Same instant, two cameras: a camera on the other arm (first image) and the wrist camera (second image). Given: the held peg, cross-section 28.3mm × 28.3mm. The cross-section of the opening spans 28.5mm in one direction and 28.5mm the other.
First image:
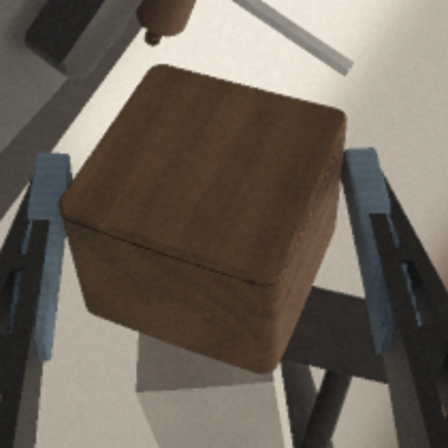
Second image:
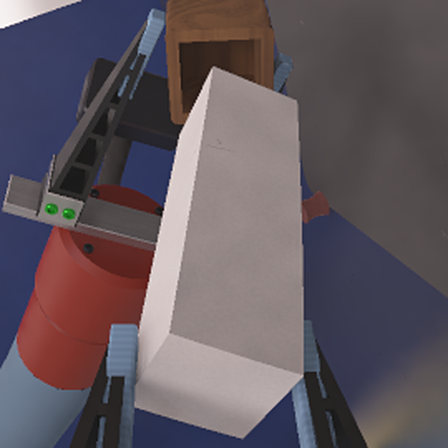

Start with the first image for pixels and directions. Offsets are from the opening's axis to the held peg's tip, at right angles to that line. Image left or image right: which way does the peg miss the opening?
Image left

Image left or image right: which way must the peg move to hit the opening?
Image right

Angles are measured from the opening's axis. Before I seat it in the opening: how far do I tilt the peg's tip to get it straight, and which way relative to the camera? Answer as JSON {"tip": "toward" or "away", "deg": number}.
{"tip": "toward", "deg": 5}

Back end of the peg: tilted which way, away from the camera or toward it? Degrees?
Toward the camera, 5°

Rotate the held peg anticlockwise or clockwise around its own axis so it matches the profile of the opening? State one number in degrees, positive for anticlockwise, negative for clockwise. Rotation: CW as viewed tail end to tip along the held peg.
24

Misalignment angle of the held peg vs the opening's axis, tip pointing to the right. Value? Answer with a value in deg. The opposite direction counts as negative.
-6

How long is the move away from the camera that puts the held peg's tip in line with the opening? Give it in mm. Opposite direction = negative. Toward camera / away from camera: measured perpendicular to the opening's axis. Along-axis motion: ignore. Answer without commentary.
-1.8

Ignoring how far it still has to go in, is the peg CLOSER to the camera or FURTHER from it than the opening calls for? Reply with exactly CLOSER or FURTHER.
FURTHER

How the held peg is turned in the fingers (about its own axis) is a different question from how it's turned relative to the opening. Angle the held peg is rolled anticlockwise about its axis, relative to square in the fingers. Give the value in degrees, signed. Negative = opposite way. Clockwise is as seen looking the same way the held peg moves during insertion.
-22
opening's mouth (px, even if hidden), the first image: [214, 265]
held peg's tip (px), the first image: [203, 332]
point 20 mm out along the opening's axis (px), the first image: [217, 318]
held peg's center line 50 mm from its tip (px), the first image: [231, 434]
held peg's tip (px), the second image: [237, 118]
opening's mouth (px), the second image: [221, 77]
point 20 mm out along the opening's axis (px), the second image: [224, 106]
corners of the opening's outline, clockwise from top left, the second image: [178, 42], [261, 38], [261, 110], [182, 113]
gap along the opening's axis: 28.5 mm
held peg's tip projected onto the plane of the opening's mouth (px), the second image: [231, 76]
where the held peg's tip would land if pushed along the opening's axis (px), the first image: [197, 258]
